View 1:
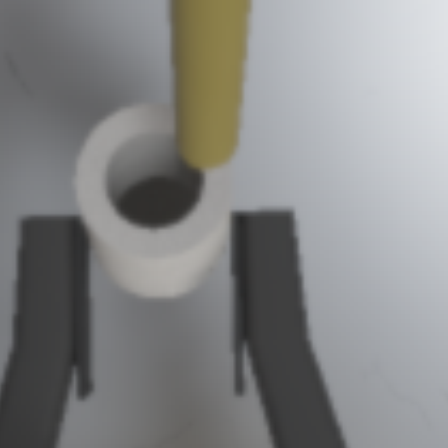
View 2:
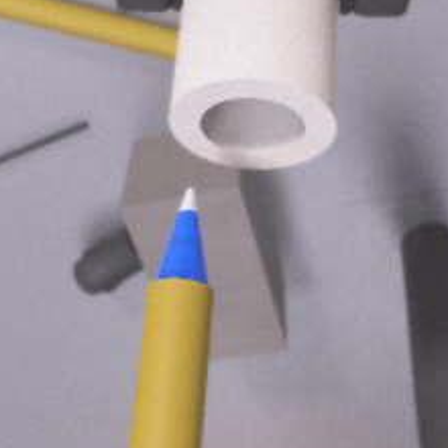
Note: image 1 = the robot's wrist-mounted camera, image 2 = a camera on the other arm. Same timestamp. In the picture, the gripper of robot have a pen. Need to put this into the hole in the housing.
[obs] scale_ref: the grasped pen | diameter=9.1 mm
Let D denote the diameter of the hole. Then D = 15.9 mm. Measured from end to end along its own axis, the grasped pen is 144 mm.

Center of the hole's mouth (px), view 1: (154, 180)
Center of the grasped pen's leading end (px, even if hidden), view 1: (206, 164)
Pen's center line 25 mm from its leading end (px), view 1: (207, 120)
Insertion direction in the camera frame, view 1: [0.02, 0.21, 0.98]
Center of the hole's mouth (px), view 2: (252, 127)
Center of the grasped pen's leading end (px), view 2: (191, 189)
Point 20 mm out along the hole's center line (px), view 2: (244, 250)
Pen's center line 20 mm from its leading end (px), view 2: (177, 323)
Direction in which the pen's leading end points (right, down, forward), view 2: [0.06, -0.90, 0.44]
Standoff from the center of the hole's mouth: 0.0112 m
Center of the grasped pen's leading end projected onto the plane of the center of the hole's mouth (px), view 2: (197, 123)
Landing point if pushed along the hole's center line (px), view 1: (206, 181)

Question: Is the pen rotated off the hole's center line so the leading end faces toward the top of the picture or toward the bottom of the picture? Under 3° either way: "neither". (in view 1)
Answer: neither

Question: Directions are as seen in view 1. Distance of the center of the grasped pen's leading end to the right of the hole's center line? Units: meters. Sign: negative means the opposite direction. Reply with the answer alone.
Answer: 0.0082

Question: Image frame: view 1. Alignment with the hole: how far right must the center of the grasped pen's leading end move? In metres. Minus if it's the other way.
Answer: -0.0082
